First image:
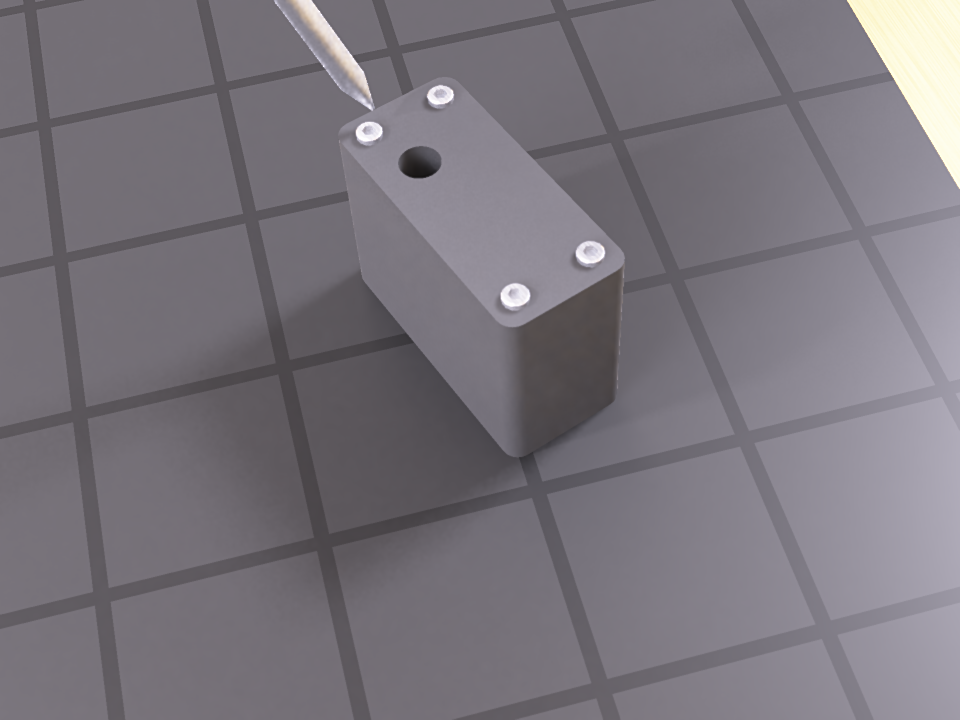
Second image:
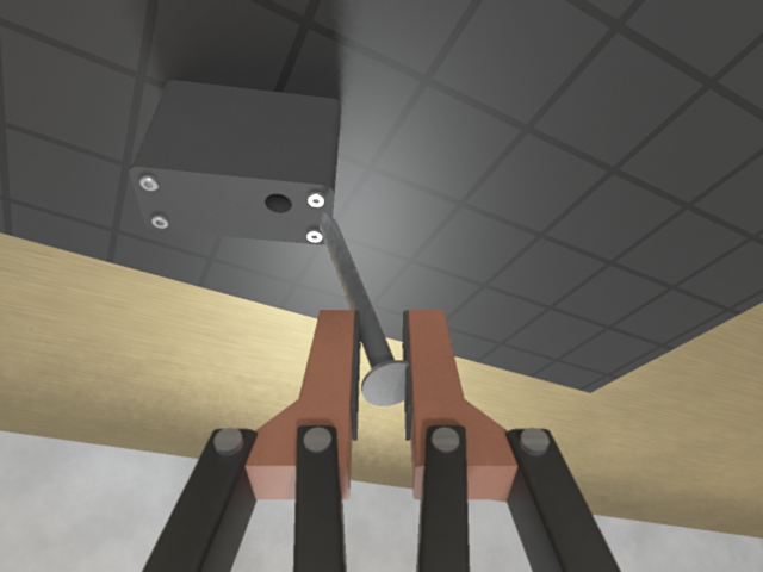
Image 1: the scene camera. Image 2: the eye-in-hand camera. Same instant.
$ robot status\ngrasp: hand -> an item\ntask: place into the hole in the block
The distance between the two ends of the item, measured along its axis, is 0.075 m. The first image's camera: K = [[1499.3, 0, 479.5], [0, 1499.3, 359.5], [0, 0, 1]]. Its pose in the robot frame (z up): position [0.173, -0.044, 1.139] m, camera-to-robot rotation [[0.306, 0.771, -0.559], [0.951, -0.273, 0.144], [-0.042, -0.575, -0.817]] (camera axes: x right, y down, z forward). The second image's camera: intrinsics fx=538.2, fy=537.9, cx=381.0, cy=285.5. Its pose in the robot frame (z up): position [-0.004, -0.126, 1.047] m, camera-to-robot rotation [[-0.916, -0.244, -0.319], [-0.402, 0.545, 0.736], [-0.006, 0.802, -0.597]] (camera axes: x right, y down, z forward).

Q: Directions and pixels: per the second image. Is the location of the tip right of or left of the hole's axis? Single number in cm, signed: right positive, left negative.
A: 1.42
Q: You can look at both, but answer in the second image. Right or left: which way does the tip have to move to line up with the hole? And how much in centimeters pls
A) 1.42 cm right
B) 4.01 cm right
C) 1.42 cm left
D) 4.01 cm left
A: C
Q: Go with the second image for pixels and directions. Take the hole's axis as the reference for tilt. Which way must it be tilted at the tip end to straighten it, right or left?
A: right
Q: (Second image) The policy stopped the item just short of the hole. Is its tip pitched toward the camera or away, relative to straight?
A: Its tip is pitched away from the camera.
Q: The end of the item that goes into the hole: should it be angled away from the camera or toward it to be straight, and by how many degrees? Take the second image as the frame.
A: Toward the camera, 20°
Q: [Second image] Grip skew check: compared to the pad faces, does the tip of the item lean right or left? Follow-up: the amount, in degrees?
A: Left, 15 degrees
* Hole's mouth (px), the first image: [419, 162]
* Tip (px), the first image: [372, 108]
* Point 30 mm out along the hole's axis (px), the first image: [407, 46]
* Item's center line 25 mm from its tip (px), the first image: [307, 19]
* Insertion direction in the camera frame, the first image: [0.04, 0.58, 0.82]
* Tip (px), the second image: [323, 213]
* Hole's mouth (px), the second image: [278, 203]
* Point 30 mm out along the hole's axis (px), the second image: [265, 279]
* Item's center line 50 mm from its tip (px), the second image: [361, 310]
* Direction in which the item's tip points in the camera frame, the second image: [-0.26, -0.57, 0.78]
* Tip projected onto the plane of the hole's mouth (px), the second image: [324, 204]
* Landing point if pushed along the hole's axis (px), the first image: [374, 121]
